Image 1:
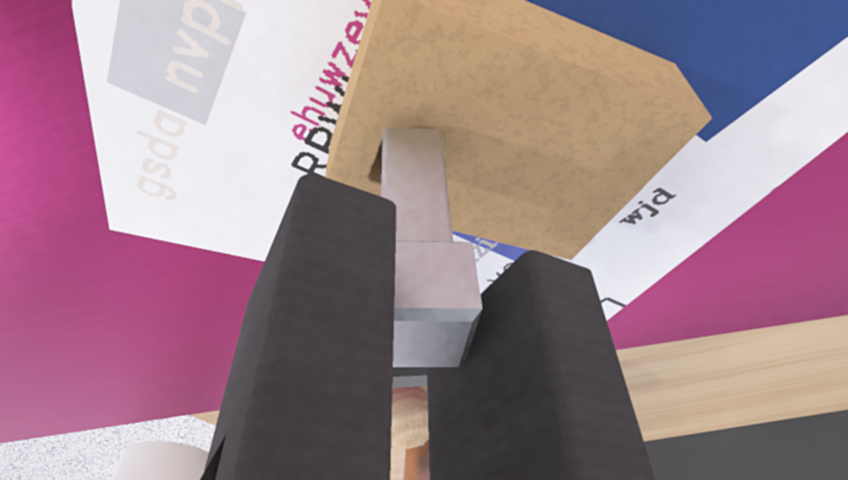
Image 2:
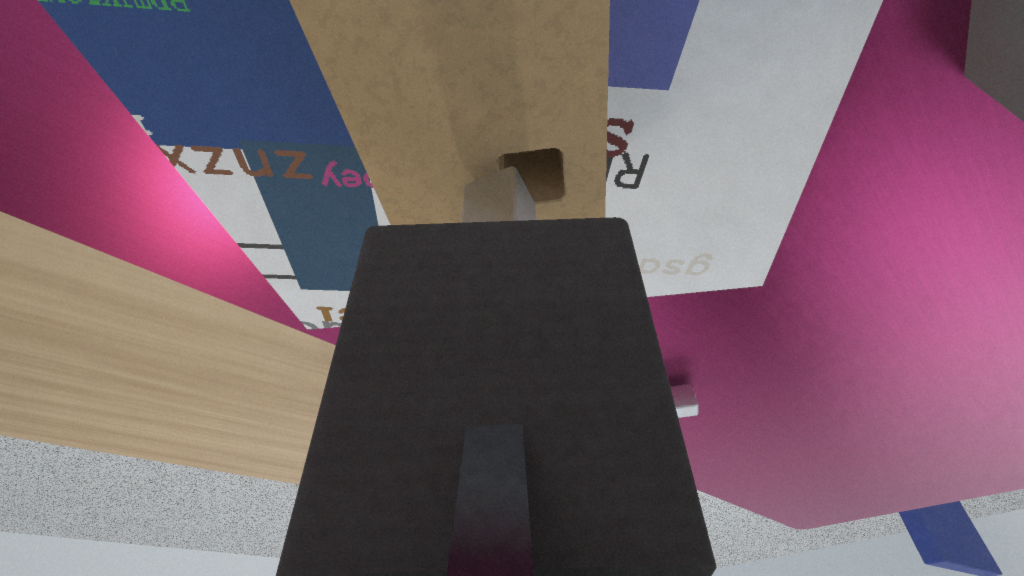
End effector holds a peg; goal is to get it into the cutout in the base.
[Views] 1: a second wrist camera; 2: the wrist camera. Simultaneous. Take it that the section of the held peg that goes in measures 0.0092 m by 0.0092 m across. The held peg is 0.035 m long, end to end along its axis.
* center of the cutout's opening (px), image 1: x=404, y=167
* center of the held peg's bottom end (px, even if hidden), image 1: x=411, y=150
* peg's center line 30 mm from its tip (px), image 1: x=416, y=308
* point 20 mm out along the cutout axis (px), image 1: x=403, y=257
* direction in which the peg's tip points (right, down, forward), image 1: [-0.04, -0.77, 0.63]
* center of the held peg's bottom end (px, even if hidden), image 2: x=500, y=194
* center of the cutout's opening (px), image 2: x=532, y=178
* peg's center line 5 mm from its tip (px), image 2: x=500, y=214
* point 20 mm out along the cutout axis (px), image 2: x=538, y=268
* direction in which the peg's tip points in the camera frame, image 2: [-0.02, -0.75, 0.66]
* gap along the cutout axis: 2.2 mm
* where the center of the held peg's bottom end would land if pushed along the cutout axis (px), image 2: x=500, y=186
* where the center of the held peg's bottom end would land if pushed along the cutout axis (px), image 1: x=410, y=141
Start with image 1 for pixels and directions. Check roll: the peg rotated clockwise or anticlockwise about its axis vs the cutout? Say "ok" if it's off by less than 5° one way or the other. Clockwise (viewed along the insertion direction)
anticlockwise
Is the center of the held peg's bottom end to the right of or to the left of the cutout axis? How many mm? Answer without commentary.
right, 1.1 mm
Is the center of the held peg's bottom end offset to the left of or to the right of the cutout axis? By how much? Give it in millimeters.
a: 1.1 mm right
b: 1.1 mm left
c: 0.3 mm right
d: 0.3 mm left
a
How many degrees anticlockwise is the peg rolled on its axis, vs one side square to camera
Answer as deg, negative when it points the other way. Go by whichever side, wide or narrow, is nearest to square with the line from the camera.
-5
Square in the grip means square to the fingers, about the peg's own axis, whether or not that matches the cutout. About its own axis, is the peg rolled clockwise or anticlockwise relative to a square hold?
anticlockwise
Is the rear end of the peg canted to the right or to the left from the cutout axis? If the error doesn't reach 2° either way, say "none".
none
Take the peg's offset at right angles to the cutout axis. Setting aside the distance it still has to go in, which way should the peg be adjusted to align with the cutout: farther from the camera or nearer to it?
Farther
